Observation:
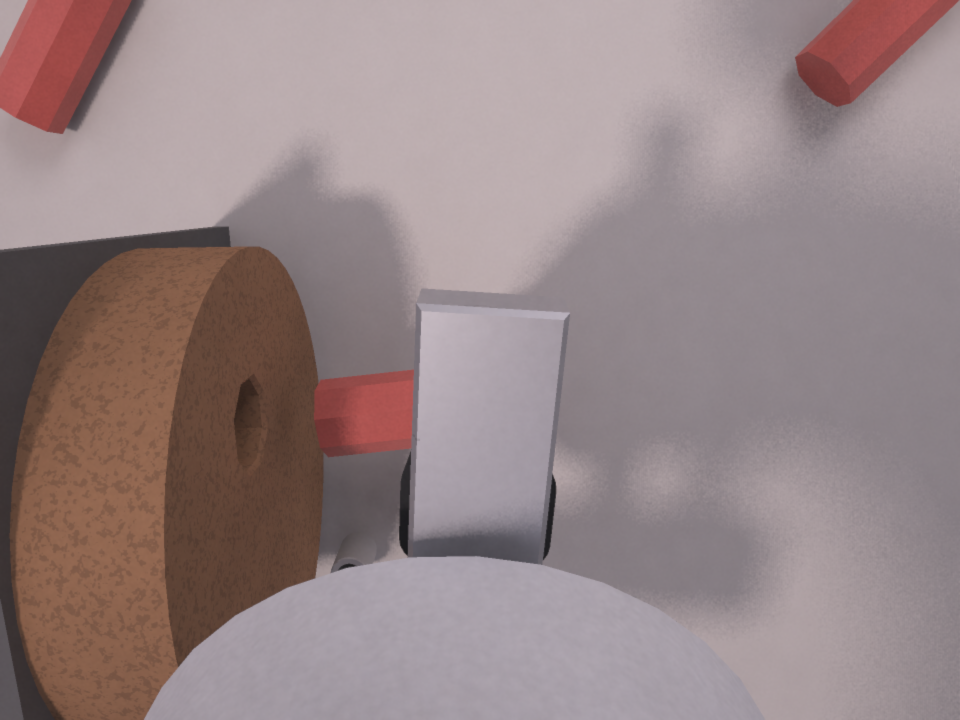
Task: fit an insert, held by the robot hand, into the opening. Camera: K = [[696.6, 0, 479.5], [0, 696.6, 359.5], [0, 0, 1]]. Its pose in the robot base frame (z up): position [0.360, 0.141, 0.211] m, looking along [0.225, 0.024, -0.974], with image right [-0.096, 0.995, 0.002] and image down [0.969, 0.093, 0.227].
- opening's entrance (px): (251, 424)
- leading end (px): (324, 418)
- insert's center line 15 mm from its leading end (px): (382, 412)
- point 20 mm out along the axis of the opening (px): (343, 422)
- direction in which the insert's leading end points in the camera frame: [-0.99, 0.11, 0.02]
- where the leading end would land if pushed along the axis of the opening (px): (286, 419)
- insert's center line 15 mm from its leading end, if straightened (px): (383, 417)
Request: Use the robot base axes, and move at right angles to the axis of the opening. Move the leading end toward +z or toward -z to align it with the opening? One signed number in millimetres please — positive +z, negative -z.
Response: 25
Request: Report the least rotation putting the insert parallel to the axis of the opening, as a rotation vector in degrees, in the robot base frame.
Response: [0, 0, -5]
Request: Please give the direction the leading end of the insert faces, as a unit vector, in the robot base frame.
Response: [0.21, -0.98, 0.00]
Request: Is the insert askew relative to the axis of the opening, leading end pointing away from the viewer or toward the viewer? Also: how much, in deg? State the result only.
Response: 2 degrees away
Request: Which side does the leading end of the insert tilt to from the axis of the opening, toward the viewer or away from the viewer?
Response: away
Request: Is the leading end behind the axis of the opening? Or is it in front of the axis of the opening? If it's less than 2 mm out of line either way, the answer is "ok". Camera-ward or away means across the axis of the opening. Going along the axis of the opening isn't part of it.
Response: behind
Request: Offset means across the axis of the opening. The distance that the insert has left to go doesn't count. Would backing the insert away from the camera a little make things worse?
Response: Yes
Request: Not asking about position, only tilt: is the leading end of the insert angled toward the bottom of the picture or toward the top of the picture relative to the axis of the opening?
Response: down
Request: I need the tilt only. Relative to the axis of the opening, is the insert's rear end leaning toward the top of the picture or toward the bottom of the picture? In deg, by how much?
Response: 5 degrees up
